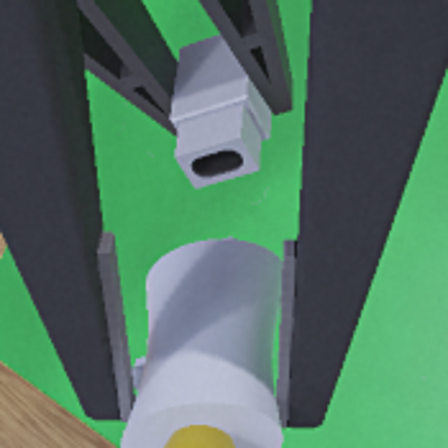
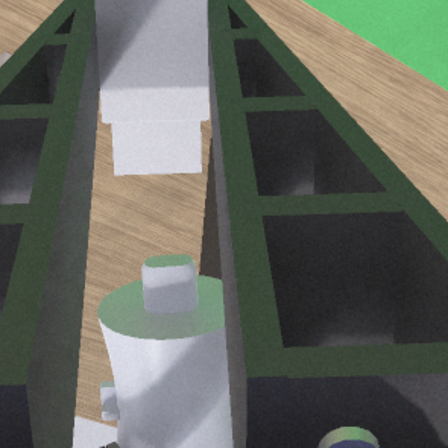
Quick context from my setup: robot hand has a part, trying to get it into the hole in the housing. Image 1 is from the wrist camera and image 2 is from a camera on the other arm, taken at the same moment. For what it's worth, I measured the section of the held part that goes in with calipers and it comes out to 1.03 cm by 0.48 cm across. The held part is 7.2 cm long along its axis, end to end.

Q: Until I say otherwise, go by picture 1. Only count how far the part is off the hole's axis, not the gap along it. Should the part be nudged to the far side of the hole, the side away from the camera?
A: No
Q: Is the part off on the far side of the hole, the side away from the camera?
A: Yes
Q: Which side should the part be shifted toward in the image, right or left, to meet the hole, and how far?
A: Left, 2.0 mm
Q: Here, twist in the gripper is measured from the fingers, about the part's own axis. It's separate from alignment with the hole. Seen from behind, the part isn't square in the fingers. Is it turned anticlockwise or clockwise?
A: anticlockwise
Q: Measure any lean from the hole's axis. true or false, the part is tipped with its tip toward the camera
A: false
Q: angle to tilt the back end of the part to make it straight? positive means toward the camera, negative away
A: -4°
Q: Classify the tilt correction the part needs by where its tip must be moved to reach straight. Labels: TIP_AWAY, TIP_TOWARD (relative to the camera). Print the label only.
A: TIP_TOWARD
